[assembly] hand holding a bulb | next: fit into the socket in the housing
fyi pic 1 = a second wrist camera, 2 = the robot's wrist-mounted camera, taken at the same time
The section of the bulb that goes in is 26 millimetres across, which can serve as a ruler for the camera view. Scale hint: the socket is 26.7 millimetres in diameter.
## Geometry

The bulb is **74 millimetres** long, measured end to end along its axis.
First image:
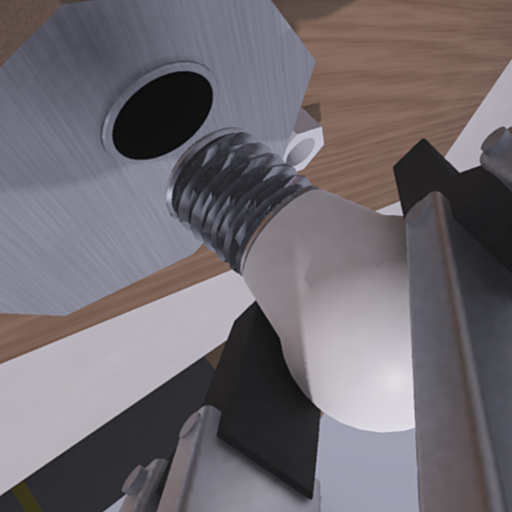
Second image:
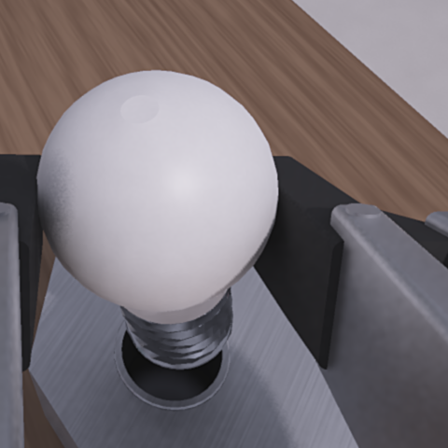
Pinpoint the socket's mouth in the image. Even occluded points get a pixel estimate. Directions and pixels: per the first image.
(165, 117)

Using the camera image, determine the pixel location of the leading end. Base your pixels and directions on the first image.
(209, 172)

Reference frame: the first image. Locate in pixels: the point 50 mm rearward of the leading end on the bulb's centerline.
(373, 309)

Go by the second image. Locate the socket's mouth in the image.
(171, 349)

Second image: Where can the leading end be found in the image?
(178, 319)

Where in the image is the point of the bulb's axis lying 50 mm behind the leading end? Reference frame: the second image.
(156, 200)

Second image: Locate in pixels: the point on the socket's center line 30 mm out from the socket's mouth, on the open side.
(176, 296)

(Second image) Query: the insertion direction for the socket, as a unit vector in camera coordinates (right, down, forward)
[0.06, 0.66, 0.75]

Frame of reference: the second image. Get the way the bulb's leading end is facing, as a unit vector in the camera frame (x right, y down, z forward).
[0.18, 0.64, 0.75]

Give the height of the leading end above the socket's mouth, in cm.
1.87 cm

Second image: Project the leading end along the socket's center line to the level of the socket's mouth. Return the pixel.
(175, 350)

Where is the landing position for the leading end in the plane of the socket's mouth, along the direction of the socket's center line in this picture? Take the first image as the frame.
(161, 120)

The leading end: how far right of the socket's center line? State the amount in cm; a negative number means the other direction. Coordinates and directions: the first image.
-0.12

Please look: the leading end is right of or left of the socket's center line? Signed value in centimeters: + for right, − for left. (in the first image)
-0.12

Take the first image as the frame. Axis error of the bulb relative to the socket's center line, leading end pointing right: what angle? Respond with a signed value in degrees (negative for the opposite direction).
-6

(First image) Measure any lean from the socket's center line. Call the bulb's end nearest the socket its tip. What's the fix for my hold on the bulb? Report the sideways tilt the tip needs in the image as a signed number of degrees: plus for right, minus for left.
6°

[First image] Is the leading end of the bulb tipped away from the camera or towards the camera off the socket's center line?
Away

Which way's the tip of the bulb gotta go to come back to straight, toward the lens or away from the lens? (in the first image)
Toward

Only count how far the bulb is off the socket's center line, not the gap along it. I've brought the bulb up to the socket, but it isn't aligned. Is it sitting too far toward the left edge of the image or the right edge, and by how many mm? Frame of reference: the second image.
The right edge, 1.2 mm

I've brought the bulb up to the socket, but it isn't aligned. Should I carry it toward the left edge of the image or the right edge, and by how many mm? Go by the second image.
The left edge, 1.2 mm
